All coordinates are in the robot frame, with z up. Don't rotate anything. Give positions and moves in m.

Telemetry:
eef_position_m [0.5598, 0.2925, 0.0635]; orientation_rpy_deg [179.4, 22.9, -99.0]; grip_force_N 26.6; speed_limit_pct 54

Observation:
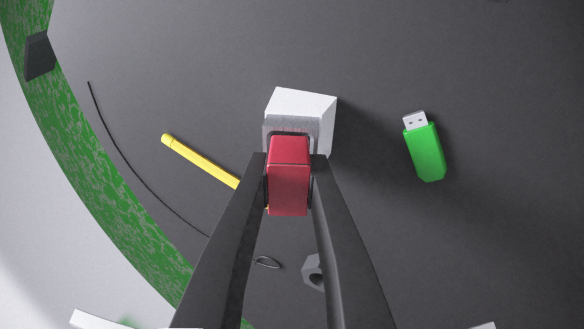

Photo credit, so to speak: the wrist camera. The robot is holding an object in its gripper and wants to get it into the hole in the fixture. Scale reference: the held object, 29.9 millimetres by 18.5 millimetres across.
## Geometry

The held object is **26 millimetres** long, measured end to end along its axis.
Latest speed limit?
54%
